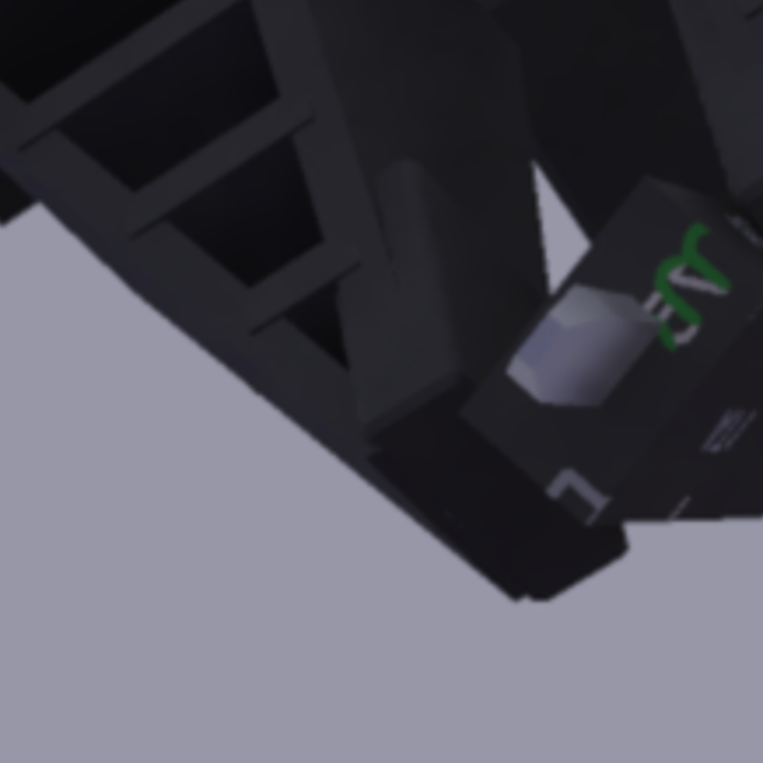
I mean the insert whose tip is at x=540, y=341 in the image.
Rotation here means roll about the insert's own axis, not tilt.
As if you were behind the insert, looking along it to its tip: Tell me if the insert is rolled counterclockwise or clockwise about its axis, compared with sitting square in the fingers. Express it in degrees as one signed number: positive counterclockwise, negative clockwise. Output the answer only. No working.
-20
